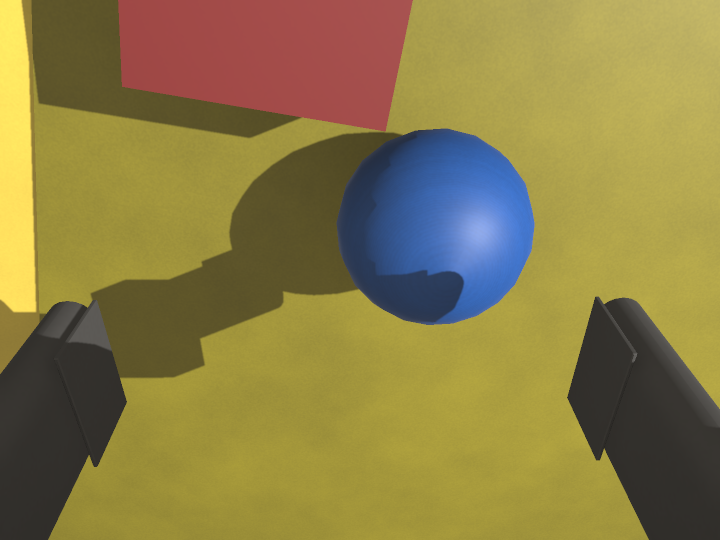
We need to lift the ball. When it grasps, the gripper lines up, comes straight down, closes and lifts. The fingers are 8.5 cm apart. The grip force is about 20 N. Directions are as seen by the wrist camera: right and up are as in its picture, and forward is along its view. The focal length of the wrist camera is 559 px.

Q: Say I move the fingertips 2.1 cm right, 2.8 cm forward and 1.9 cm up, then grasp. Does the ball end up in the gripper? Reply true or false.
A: false

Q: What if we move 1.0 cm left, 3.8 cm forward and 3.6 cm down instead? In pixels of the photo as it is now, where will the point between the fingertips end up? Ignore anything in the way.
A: [312, 473]

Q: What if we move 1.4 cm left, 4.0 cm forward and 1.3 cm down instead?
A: [298, 380]

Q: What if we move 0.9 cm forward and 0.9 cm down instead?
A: [347, 387]

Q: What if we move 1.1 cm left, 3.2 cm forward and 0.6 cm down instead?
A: [305, 357]
